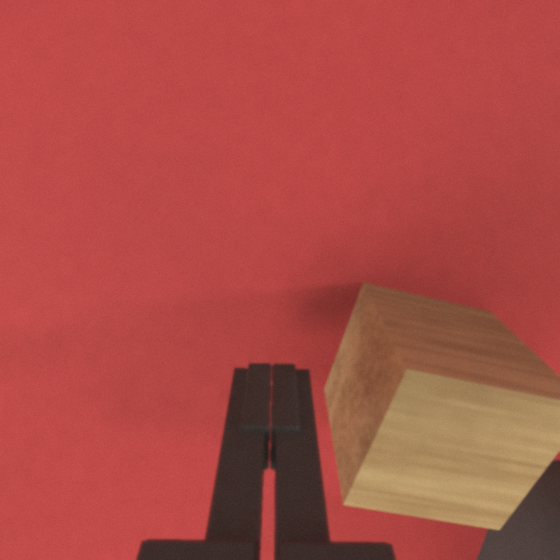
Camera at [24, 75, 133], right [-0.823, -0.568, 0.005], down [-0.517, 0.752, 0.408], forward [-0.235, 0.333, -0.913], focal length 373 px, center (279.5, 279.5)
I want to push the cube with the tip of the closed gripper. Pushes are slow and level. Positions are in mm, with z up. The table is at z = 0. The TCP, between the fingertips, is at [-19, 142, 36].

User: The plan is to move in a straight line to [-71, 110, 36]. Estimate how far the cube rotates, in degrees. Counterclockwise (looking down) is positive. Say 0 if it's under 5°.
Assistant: -20
